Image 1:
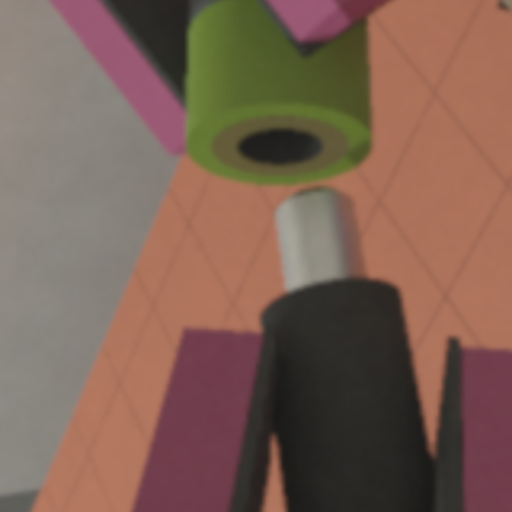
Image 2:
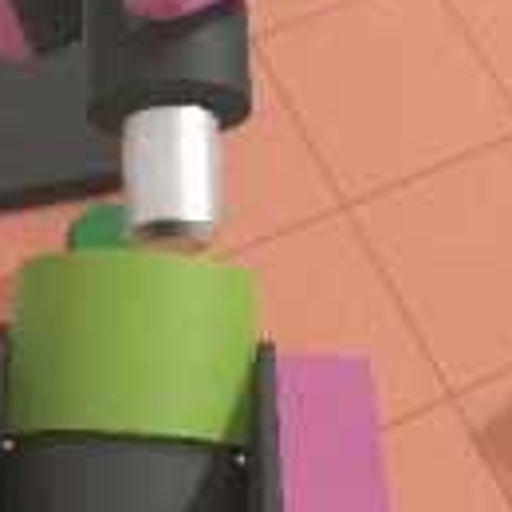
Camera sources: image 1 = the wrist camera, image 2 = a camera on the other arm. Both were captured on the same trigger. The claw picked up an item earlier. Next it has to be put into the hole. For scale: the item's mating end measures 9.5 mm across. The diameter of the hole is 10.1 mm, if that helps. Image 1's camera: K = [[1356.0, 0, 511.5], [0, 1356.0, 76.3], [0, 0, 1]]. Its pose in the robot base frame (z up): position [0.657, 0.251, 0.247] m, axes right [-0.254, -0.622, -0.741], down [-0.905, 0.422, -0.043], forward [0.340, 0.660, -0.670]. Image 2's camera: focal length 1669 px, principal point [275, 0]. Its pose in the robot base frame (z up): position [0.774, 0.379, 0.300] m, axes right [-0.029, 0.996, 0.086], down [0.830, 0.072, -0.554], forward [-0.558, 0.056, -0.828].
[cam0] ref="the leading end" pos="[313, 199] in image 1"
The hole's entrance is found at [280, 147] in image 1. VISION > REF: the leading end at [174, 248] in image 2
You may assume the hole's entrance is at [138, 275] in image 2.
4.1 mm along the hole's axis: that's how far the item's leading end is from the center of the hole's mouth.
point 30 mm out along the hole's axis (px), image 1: [280, 399]
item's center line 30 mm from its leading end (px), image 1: [352, 443]
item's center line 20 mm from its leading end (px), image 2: [168, 56]
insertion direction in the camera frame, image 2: [-0.05, 0.93, -0.36]
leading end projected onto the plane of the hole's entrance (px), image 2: [171, 291]
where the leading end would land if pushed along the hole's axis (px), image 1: [313, 167]
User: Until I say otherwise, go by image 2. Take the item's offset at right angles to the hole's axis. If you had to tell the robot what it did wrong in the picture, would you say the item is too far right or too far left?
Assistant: I'd say it's too far right.
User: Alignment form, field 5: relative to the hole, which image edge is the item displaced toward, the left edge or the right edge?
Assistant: Right edge
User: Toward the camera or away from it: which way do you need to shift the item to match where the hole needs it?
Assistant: Toward
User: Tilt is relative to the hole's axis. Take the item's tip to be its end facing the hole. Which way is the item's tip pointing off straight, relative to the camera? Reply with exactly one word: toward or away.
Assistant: toward
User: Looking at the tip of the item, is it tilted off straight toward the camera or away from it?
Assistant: Toward
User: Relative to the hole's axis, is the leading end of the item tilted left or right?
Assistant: right
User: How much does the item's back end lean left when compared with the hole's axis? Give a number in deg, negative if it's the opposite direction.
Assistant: 6
